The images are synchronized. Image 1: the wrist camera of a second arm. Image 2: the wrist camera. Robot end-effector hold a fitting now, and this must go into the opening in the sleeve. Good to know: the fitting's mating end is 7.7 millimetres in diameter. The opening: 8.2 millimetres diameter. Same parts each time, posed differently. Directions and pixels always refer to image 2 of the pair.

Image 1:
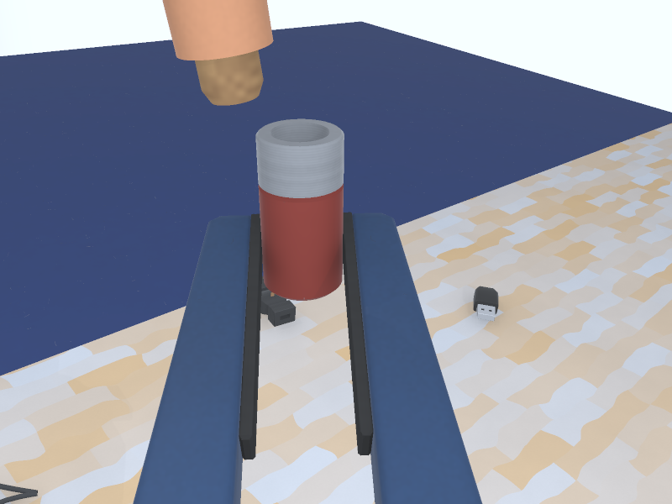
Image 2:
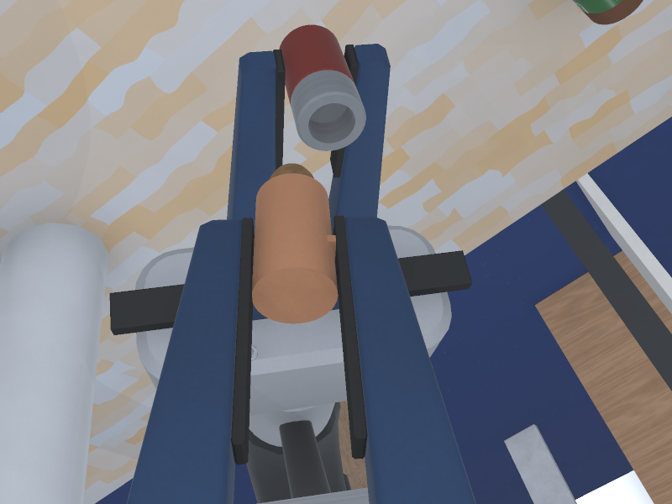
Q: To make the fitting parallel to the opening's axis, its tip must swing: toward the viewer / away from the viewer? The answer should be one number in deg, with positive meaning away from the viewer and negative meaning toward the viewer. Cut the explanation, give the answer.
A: -2

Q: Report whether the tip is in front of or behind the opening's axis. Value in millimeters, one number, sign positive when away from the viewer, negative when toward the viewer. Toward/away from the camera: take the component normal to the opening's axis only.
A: 3.7

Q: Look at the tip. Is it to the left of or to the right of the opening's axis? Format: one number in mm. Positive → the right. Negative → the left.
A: -9.0

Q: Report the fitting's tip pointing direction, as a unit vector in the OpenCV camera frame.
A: [-0.06, -0.71, 0.70]

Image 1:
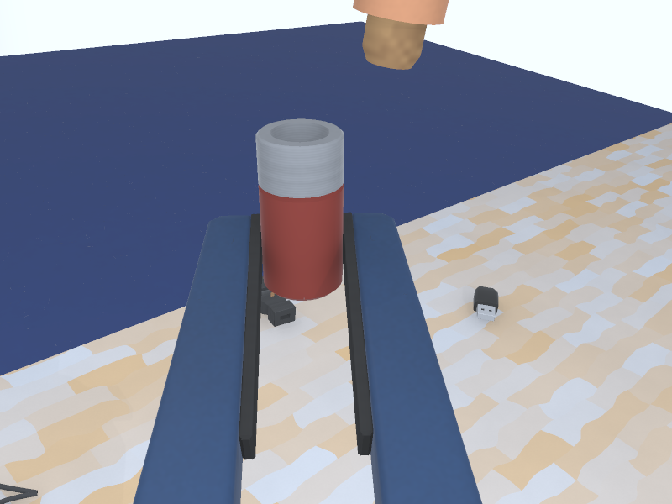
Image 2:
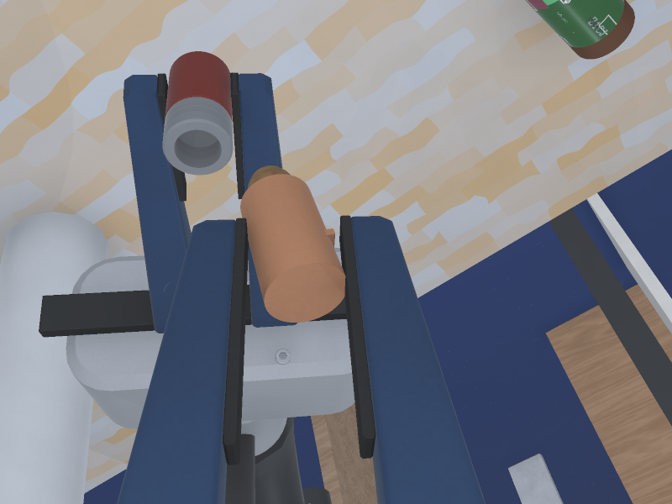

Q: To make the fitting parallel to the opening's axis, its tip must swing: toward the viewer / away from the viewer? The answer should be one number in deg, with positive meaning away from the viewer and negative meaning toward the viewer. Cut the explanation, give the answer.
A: -1

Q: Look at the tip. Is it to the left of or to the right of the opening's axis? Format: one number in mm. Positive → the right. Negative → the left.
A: 11.8

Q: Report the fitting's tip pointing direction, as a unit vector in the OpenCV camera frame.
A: [-0.27, -0.68, 0.68]

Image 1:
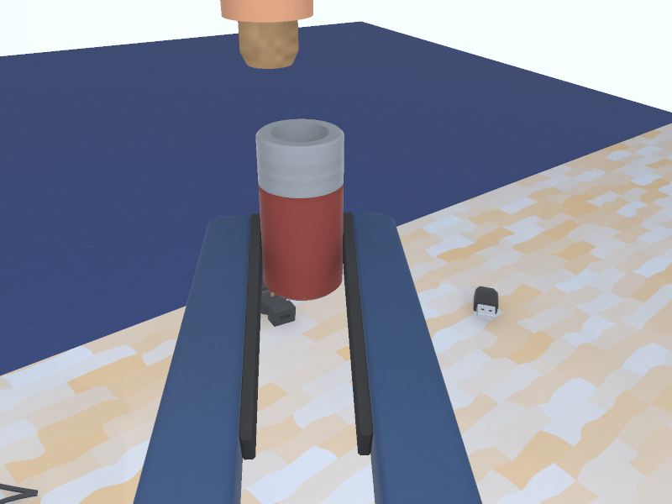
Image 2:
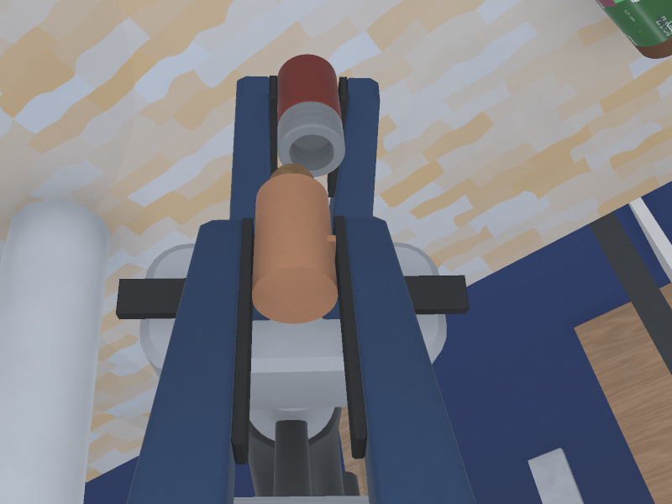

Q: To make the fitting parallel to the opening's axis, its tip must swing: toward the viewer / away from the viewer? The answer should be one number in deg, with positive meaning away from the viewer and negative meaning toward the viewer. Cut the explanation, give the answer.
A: -1

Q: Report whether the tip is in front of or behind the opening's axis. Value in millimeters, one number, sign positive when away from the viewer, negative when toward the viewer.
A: -2.0

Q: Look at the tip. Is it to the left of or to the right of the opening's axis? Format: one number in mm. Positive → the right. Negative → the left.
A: -3.7

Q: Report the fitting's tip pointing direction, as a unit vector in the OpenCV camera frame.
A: [-0.06, -0.71, 0.70]
